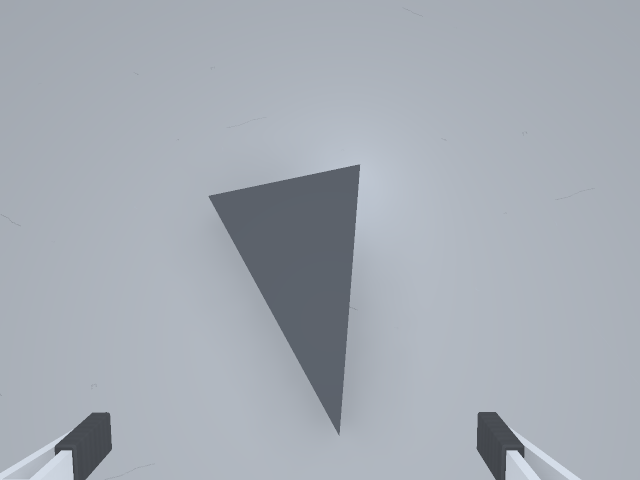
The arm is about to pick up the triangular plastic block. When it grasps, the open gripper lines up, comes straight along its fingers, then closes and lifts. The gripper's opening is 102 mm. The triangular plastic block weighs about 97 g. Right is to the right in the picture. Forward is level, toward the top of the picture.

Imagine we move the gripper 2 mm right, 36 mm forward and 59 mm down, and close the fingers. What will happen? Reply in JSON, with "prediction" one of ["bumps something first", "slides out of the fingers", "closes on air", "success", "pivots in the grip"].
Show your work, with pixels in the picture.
Open fingertips: [196, 317] and [424, 316]
Their height above the table: 27 mm
Way in: clear.
Between the pads: nothing. They close 3 mm short of it.
Answer: {"prediction": "closes on air"}
